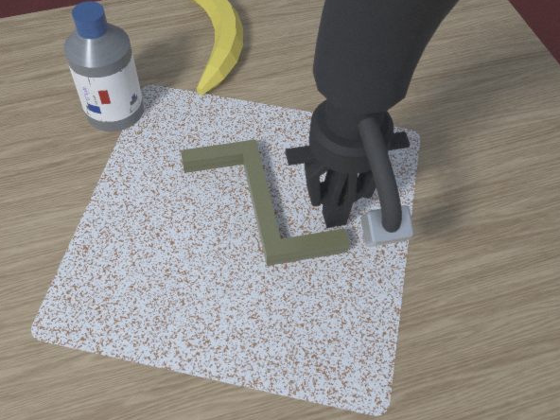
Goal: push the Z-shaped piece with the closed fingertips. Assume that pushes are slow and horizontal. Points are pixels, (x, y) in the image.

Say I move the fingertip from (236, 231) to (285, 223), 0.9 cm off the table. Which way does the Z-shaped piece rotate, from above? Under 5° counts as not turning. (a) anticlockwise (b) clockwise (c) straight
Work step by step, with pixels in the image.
In the image, it goes mostly right.
The center of mass is at (261, 199).
The push's line passes below the center of mass.
Pushing right, below the center of mass, turns it counterclockwise.
Answer: a
